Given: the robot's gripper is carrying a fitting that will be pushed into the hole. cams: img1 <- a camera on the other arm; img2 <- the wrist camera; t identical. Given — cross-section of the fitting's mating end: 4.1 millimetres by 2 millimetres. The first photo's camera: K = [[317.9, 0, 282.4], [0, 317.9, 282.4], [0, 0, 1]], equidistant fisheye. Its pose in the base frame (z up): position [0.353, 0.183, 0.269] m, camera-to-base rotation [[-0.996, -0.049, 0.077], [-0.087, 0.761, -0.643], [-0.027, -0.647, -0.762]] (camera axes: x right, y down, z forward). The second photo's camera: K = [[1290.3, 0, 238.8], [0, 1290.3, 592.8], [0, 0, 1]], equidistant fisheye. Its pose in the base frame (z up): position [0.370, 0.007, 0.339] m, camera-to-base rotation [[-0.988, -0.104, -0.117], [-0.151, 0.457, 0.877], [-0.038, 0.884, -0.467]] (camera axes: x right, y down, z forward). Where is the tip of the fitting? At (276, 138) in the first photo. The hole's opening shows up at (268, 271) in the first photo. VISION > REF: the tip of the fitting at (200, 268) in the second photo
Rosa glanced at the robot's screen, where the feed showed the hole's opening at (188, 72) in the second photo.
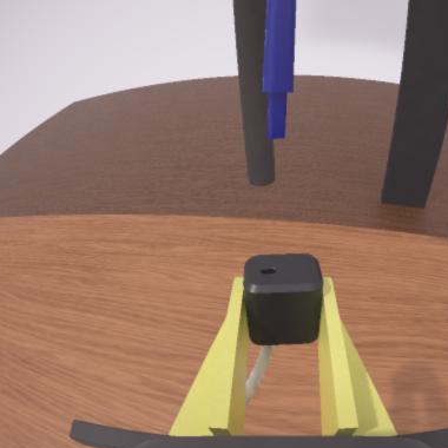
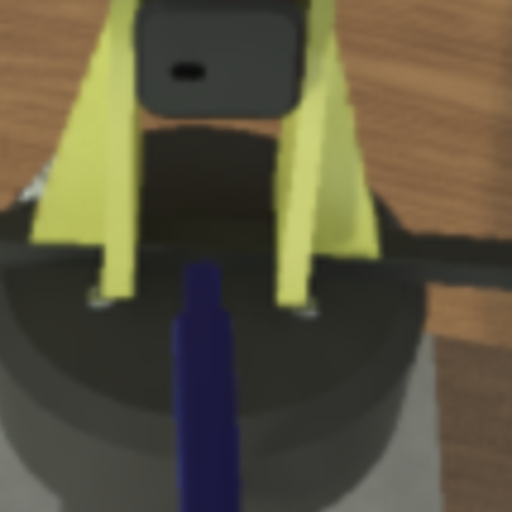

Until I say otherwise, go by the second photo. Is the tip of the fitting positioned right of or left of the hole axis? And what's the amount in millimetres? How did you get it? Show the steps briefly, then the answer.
Tip at (200, 268), hole at (188, 72)
Gap along the axis ≈ 39.9 mm
Pushed straight in, it lands at (209, 104)
Its miss has a component of 23.8 px right
Scale that way ≈ 7.32 px/mm
Offset = 23.8 / 7.32 = 3.3 mm
Answer: Right, 3.3 mm
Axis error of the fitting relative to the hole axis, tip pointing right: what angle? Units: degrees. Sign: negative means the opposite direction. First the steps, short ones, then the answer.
Tip at (200, 268)
30 mm back along its center line: (207, 448)
If it were straight, that would be at (192, 449)
The difference has a component of 15.9 px right
At about 10.36 px/mm, that's 15.9 / 10.36 = 1.5 mm
Its rear end leans asin(1.5 / 30) = 3° that way, so its tip points left
Answer: -3
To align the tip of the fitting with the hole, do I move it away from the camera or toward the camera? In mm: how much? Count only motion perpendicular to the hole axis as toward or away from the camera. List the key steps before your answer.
The second photo: tip at (200, 268), hole at (188, 72)
The first photo: tip at (276, 138), hole at (268, 271)
Let g be the gap along the axis, d the offset away from the second photo's camera, and s the offset to the right in the second photo
s ≈ 3.2 mm
In the second photo it looks 22.3 mm out along the axis: 0.45 g + 0.89 d - 0.02 s = 22.3
In the first photo it looks 29.7 mm out along the axis: 0.82 g - 0.57 d - 0.04 s = 29.7
Solving: g = 39.8 mm, d = 5.0 mm
Answer: Toward, 5.0 mm
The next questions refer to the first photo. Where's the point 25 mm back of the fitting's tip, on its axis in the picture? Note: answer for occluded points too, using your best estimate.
(280, 28)
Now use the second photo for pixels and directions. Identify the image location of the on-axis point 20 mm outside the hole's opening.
(181, 143)
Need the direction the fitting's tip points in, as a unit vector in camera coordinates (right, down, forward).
[-0.04, -0.76, 0.65]
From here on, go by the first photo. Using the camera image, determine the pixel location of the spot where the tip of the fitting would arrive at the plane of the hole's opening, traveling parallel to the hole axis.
(279, 280)
